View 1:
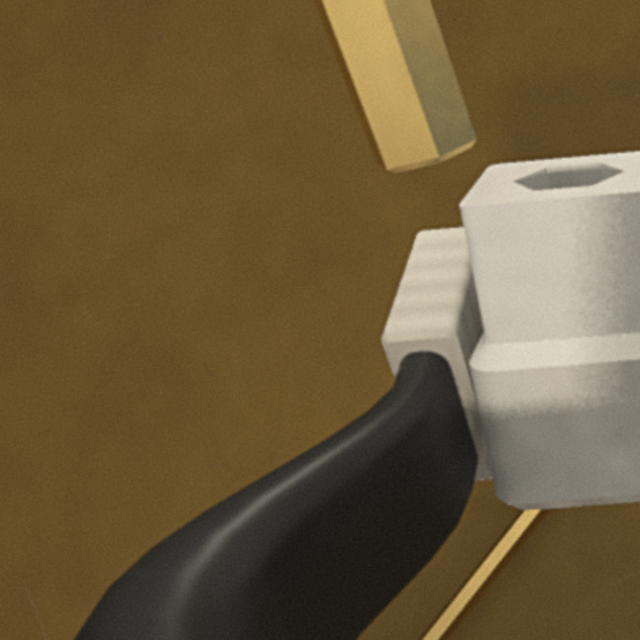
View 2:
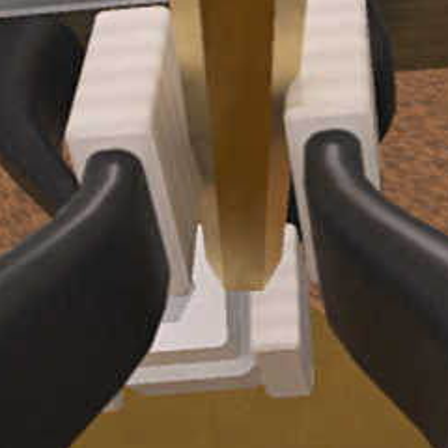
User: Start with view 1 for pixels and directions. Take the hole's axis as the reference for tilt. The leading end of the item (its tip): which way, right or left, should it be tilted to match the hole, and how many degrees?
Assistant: Left, 8.5°
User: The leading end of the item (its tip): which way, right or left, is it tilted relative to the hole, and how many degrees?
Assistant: Right, 8.5°
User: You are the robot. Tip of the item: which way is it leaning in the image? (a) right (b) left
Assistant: a
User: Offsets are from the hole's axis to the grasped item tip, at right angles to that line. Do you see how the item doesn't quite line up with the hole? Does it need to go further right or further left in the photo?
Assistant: It needs to go further right.
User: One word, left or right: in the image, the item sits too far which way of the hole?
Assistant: left
